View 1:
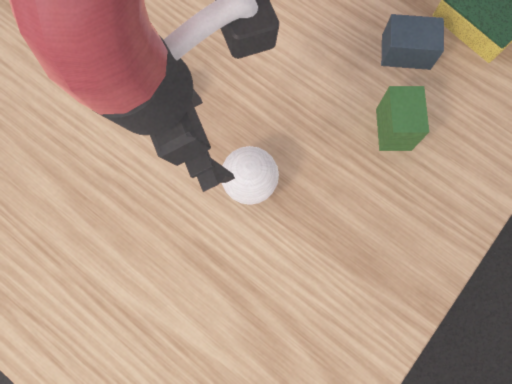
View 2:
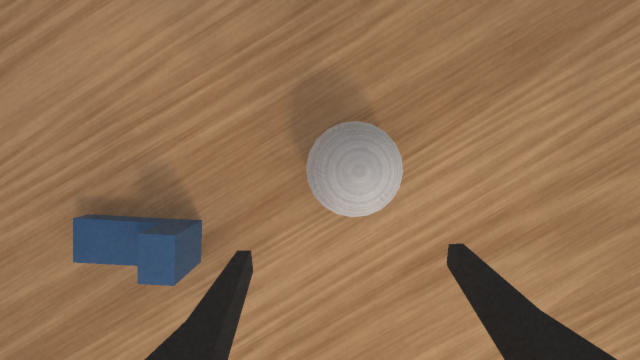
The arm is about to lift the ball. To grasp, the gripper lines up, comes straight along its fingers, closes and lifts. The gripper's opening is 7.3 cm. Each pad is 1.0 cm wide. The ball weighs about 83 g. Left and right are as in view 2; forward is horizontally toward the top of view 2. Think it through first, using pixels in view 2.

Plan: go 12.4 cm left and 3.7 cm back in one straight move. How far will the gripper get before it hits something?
Path of the gripper's tip: (349, 256) to (24, 352)
Height above the table: 13.7 cm to 13.7 cm
Nothing is in the way.
Answer: All the way
